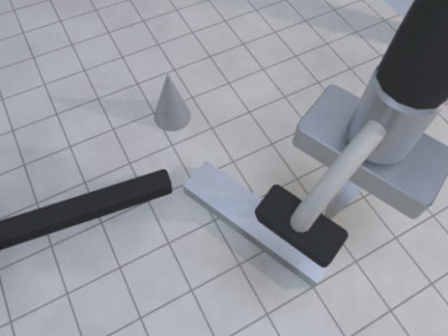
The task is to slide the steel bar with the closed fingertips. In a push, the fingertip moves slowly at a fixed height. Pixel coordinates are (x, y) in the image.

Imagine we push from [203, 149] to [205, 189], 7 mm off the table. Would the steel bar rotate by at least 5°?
Yes
